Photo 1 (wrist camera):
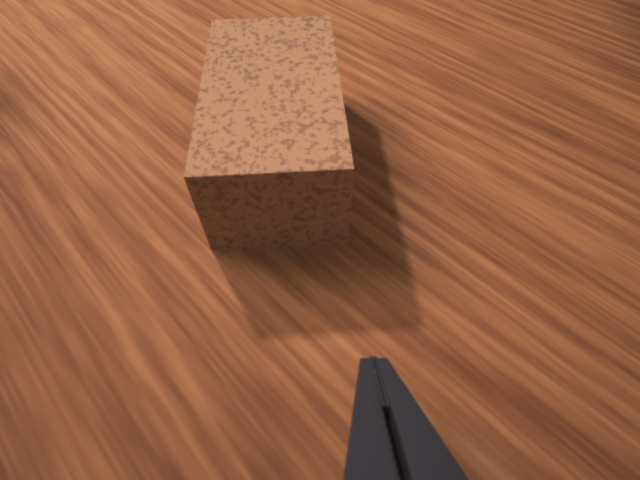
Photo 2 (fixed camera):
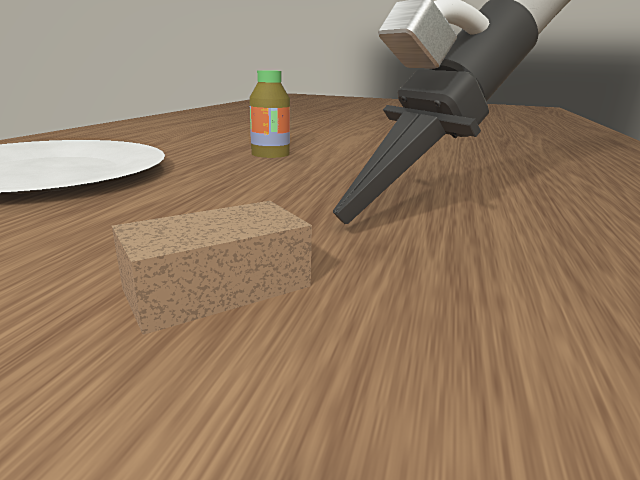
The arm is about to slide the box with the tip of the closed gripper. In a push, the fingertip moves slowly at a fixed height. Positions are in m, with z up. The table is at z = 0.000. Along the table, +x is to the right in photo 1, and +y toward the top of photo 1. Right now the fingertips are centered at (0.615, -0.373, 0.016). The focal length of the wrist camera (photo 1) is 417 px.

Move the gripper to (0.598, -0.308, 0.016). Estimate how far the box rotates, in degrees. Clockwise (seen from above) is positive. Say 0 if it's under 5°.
0
